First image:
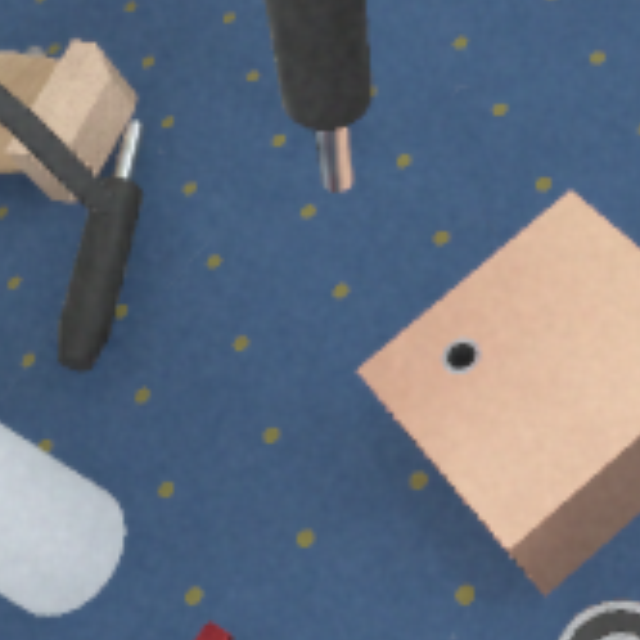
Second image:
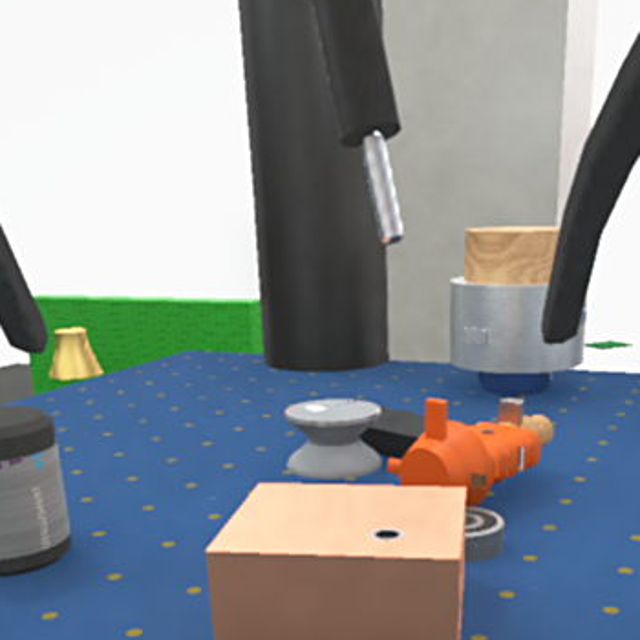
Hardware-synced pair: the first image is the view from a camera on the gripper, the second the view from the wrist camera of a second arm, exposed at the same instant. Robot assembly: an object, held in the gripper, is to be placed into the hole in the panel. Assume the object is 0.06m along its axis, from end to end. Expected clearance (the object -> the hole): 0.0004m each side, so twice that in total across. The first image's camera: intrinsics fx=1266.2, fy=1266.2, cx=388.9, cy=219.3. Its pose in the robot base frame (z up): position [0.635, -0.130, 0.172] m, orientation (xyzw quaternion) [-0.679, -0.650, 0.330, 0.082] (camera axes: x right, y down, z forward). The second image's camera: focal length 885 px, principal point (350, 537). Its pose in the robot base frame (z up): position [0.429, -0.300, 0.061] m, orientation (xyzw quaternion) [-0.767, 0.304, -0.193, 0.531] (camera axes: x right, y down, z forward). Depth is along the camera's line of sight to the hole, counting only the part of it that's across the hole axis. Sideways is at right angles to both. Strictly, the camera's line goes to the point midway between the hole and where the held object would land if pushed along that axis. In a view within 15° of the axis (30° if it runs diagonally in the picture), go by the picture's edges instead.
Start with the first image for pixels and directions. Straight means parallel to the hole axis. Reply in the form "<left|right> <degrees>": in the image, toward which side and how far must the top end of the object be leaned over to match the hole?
left 15
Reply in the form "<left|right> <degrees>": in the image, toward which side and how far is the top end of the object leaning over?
right 15
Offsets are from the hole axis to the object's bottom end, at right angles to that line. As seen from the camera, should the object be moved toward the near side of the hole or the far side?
far
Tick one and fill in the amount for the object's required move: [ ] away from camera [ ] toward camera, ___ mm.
Away from camera, 2 mm
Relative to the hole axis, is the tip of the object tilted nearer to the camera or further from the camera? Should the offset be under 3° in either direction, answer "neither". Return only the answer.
further
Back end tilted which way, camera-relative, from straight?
Toward the camera.
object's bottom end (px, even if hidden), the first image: (337, 181)
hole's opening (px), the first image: (461, 356)
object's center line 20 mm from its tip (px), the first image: (325, 83)
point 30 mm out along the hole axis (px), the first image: (398, 259)
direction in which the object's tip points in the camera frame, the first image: [0.03, 0.53, 0.85]
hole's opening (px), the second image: (387, 534)
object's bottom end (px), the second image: (393, 242)
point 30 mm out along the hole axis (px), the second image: (385, 378)
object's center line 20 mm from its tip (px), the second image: (368, 123)
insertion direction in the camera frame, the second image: [0.03, 0.93, 0.36]
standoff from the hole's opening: 53 mm
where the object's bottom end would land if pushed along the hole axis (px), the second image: (395, 530)
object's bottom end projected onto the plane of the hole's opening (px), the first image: (462, 370)
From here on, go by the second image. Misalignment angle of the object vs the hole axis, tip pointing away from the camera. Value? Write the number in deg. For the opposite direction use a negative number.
-14
